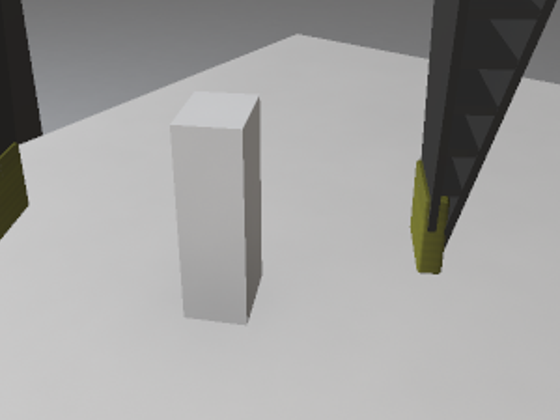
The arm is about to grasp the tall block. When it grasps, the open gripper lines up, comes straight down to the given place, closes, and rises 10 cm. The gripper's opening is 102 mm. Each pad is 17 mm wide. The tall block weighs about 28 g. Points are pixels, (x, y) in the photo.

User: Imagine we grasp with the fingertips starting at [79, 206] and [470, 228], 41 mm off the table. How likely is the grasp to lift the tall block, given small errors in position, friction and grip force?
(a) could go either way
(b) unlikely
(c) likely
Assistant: a
